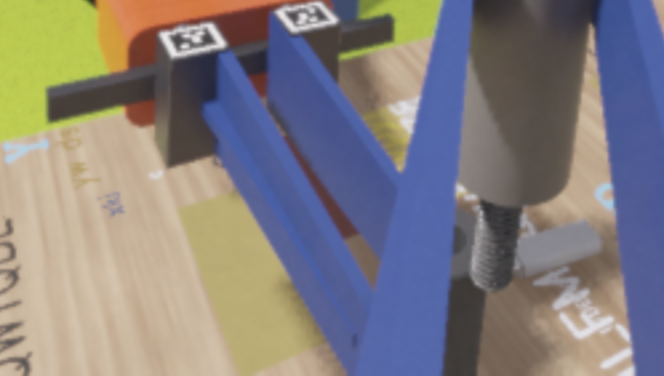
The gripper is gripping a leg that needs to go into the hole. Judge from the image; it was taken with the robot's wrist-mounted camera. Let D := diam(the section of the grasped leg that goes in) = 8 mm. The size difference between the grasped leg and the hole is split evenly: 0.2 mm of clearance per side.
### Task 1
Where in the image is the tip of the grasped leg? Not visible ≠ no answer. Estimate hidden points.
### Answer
[491, 274]
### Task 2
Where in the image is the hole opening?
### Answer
[445, 238]
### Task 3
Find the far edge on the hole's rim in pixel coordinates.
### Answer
[447, 222]
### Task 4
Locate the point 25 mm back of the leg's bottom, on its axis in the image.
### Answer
[508, 154]
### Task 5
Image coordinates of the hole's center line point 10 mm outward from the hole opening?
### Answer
[450, 192]
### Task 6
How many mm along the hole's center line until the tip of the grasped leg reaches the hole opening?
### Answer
0.3 mm
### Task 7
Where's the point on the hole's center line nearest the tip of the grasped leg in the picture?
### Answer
[445, 237]
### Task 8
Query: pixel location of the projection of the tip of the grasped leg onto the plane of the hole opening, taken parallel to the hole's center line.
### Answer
[490, 275]
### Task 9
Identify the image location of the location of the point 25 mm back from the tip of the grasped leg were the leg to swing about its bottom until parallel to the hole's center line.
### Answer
[505, 152]
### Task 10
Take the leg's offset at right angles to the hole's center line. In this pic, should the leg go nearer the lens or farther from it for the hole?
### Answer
Farther
